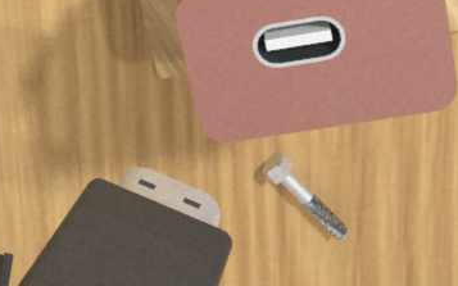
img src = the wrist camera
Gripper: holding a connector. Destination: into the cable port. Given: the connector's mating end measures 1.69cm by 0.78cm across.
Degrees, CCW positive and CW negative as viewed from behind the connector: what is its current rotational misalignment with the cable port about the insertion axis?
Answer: -28°
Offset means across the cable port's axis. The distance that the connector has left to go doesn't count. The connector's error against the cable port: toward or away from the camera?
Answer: Away
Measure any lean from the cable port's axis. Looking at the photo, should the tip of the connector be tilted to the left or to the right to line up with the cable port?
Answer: To the left.
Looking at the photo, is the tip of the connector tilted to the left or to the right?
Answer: To the right.
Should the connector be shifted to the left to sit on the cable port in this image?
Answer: No
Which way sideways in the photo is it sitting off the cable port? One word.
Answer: left
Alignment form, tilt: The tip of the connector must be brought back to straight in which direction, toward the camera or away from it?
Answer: The tip must be brought back 5° toward the camera.
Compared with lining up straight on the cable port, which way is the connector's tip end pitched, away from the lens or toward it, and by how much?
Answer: Away from the lens, 5°
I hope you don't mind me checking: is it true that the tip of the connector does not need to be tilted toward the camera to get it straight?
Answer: No
